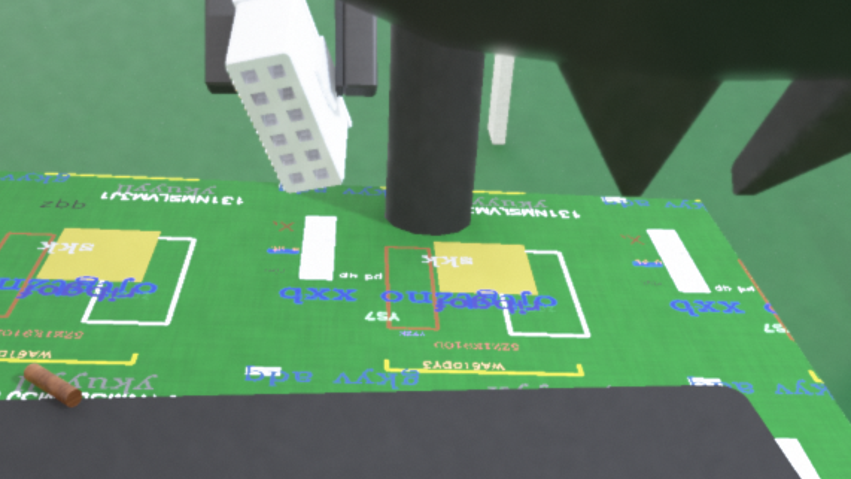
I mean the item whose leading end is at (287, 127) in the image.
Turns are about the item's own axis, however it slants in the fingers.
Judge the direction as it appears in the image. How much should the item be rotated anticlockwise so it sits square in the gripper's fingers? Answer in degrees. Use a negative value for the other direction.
-18
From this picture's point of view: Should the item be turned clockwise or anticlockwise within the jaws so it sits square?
Clockwise
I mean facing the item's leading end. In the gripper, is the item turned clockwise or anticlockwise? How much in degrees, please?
Anticlockwise, 18 degrees
